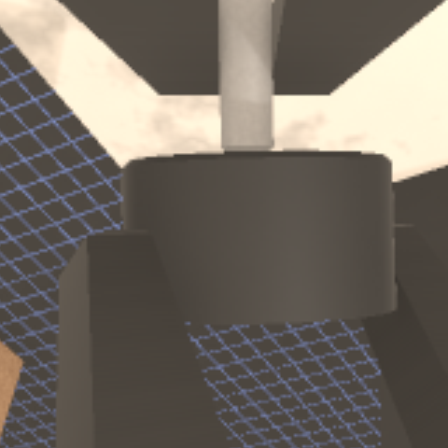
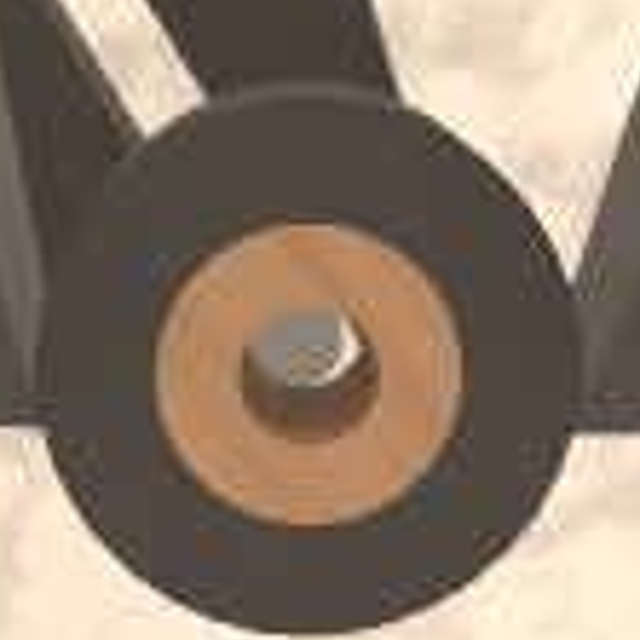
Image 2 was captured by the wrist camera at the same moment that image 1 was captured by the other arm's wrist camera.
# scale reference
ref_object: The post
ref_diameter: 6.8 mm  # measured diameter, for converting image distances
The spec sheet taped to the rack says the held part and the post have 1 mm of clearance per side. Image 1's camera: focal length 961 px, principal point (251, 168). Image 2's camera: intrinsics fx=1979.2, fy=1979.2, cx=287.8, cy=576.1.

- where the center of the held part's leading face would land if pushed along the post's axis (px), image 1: (256, 153)
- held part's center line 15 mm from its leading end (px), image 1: (259, 278)
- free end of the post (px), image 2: (296, 343)
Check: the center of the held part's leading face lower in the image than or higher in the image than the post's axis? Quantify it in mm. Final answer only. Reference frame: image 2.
higher, 1.4 mm
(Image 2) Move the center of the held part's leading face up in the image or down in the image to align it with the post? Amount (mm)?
down, 1.4 mm
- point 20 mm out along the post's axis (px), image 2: (301, 402)
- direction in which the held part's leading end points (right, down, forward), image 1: [-0.02, -1.00, 0.05]
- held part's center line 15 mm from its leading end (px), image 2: (307, 365)
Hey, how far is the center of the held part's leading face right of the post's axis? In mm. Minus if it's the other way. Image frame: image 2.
0.4
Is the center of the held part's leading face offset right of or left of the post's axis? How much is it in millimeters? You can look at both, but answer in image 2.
right, 0.4 mm
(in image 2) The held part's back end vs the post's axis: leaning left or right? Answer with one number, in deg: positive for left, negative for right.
0
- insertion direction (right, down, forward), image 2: [-0.01, -0.30, 0.95]
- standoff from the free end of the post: 0.8 mm
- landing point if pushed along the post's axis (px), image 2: (302, 323)
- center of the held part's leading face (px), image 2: (303, 325)
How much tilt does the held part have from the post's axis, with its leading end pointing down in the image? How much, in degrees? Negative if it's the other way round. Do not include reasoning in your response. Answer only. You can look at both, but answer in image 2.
0
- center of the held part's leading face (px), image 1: (256, 160)
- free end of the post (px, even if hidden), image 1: (247, 154)
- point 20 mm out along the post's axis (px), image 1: (250, 310)
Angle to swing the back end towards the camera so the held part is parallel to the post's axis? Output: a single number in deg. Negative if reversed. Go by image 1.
0
